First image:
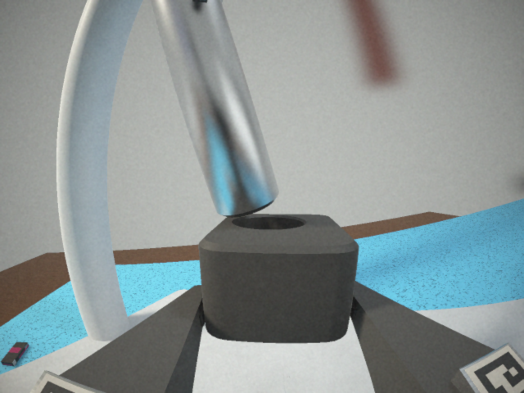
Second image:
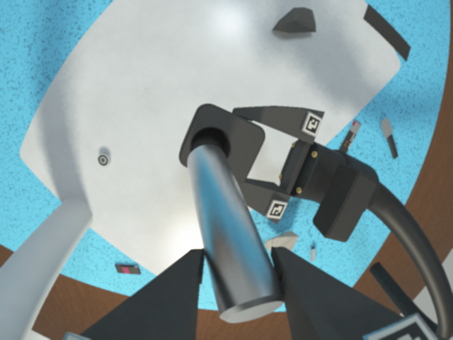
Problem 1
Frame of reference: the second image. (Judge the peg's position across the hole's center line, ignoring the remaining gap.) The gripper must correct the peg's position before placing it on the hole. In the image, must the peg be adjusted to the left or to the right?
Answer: To the right

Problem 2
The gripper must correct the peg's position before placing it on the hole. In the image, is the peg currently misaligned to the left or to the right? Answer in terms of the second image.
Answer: To the left

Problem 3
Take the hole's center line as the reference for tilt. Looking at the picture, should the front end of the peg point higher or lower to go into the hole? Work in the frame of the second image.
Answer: lower

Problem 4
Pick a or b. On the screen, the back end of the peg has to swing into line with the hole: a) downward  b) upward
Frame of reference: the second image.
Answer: b

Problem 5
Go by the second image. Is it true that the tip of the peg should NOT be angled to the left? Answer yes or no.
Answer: yes

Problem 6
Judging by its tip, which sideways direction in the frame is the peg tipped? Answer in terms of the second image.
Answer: Left

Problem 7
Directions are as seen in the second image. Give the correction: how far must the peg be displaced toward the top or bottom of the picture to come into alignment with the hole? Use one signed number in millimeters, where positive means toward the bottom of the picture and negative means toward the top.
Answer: -6.6 mm

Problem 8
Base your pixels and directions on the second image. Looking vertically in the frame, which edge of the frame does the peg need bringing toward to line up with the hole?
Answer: The top edge

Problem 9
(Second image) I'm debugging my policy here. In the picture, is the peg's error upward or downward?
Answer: Downward
